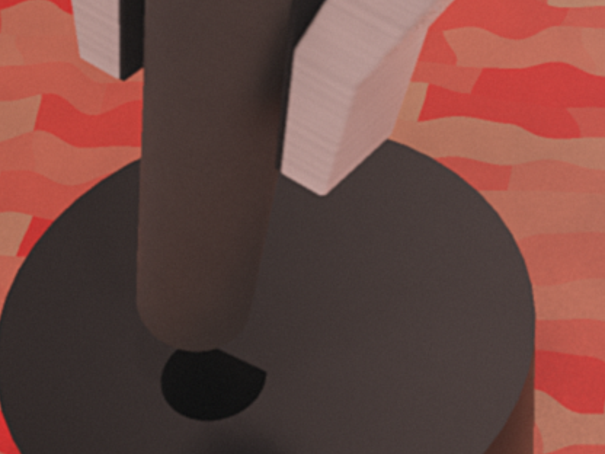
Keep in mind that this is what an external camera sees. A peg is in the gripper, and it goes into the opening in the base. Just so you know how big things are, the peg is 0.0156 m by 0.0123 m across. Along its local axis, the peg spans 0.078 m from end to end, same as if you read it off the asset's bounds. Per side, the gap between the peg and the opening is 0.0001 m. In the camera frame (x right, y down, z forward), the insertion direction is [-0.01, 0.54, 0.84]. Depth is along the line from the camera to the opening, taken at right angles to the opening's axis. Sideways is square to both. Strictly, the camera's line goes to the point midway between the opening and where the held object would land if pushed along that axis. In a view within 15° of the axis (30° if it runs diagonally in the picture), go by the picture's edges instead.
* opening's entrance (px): x=213, y=376
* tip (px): x=194, y=299
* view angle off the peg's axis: 26°
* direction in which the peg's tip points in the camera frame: [-0.26, 0.36, 0.90]

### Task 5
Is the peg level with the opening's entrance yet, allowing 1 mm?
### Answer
no
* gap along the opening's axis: 20.9 mm

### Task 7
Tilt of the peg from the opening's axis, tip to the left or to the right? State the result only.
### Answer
left

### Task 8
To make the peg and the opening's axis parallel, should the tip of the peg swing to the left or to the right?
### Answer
right

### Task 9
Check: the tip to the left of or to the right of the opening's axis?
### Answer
right

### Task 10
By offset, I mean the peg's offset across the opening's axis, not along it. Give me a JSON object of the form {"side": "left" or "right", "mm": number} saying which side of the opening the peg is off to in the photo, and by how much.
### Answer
{"side": "right", "mm": 0.7}

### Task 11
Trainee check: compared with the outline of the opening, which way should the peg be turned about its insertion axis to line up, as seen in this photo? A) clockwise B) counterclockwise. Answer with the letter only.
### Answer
B

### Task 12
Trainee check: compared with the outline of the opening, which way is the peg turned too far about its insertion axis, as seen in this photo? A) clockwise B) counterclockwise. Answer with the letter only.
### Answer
A

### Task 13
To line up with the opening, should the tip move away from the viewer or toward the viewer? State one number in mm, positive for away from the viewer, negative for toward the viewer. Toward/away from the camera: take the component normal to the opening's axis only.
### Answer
+1.6

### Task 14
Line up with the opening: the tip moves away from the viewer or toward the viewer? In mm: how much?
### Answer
away, 1.6 mm

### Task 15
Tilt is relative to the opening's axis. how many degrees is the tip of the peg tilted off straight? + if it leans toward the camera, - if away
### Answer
-15°

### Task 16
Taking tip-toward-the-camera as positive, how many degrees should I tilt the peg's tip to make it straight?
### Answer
15 degrees
